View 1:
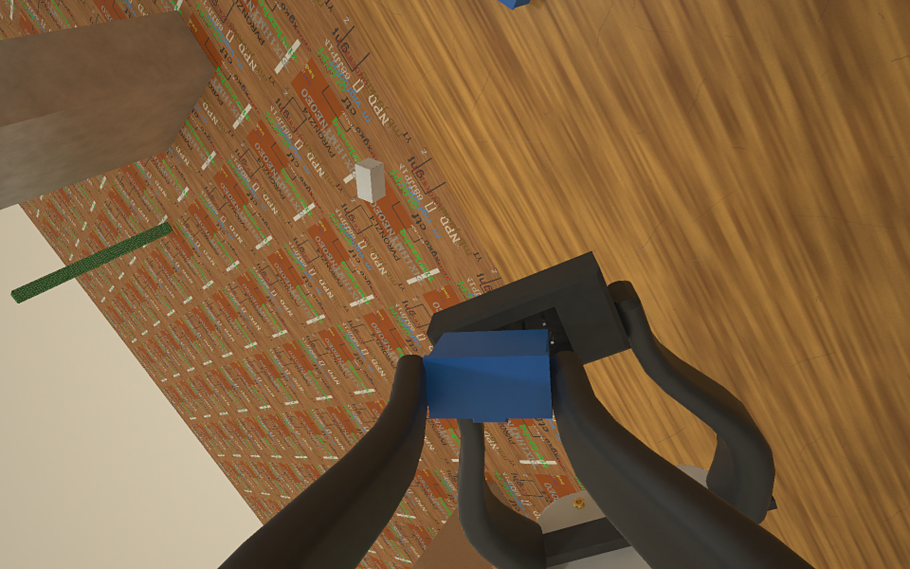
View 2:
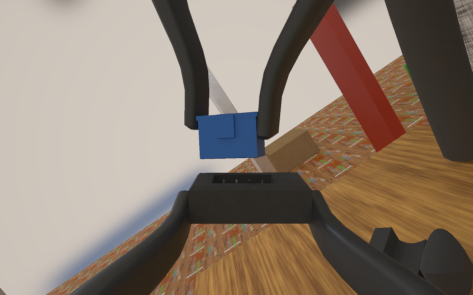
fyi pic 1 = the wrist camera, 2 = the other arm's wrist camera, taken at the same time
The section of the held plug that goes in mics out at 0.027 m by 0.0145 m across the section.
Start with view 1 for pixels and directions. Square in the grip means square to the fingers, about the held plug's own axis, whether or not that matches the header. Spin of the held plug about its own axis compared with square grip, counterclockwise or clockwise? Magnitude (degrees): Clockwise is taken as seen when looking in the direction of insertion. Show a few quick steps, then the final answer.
Across its leading end, its midline runs from (447, 358) to (549, 355)
Square in the fingers, that would run from (446, 354) to (549, 359)
So it's rolled about 4° counterclockwise
=> Counterclockwise, 4 degrees
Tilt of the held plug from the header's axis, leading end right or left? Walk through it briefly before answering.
Leading end at (497, 357)
10 mm back along its center line: (492, 371)
If it were straight, that would be at (495, 376)
The difference has a component of 3.8 px left
At about 4.11 px/mm, that's 3.8 / 4.11 = 0.9 mm
Its back end leans asin(0.9 / 10) = 5° that way, so its leading end points right
=> Right
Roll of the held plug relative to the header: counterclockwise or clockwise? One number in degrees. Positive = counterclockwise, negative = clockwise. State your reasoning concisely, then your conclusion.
Across its leading end, its midline runs from (447, 358) to (549, 355)
Matched to the header, that would run from (451, 373) to (545, 340)
So it's rolled about 18° clockwise
=> -18
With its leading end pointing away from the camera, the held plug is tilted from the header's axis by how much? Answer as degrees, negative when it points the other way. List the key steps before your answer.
If it were straight, the held plug would be seen about 28° from end-on
It's seen about 22° from end-on
Its back end leans 28 - 22 = 6° closer to the camera, so its leading end points farther from the camera
=> 6
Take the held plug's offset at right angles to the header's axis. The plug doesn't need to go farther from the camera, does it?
Yes, it does.
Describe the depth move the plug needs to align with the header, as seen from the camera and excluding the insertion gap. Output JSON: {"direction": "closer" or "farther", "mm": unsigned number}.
{"direction": "farther", "mm": 1.4}
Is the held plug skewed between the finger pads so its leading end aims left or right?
Right
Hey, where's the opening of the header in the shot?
(518, 346)
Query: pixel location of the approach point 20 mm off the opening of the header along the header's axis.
(518, 384)
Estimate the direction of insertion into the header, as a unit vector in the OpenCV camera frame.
[0.10, -0.34, 0.94]
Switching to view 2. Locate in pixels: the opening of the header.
(242, 178)
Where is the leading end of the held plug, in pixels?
(233, 157)
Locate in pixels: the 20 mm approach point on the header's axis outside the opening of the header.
(242, 135)
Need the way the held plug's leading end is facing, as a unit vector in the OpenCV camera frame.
[0.04, 1.00, 0.02]
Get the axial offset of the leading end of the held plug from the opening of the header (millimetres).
9.2 mm
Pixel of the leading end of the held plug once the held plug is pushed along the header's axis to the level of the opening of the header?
(233, 176)
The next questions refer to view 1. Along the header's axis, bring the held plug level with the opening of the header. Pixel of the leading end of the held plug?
(498, 341)
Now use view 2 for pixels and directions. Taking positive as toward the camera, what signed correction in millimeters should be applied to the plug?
+3.6 mm
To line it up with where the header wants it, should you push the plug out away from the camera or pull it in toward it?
Pull in
